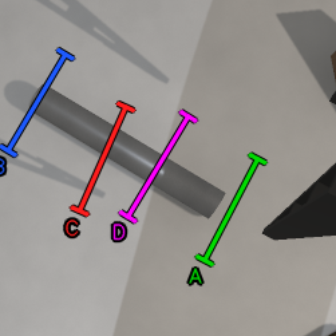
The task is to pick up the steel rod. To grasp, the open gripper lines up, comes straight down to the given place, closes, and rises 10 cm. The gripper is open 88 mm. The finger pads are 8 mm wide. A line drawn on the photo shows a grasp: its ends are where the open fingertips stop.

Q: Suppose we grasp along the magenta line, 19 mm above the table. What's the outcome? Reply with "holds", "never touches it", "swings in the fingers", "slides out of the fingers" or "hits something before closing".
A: slides out of the fingers
